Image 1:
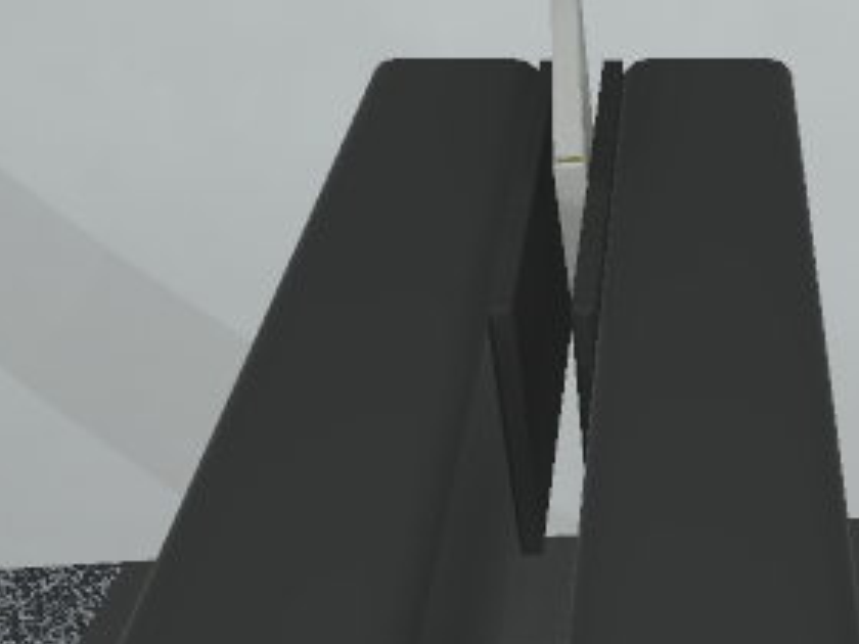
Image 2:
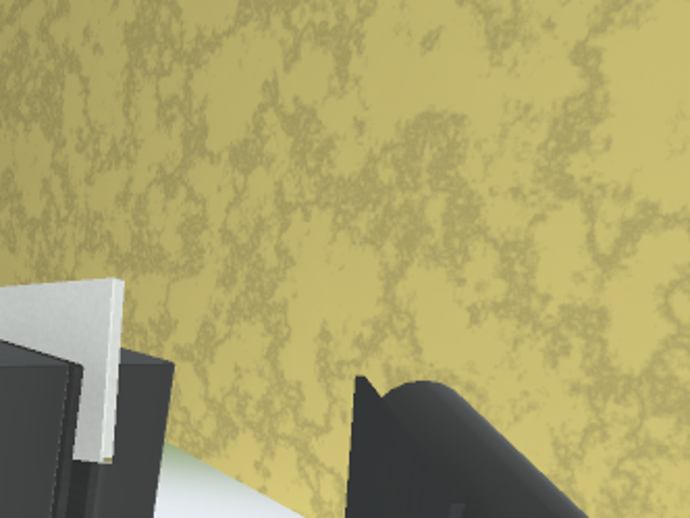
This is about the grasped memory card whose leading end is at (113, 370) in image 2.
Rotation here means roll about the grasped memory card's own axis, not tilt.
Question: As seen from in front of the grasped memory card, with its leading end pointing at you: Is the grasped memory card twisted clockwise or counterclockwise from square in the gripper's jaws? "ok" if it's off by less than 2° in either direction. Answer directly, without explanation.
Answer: clockwise
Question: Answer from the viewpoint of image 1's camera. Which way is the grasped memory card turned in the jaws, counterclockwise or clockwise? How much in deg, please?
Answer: counterclockwise, 5.5°
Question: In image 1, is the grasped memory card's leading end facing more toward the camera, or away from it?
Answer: away
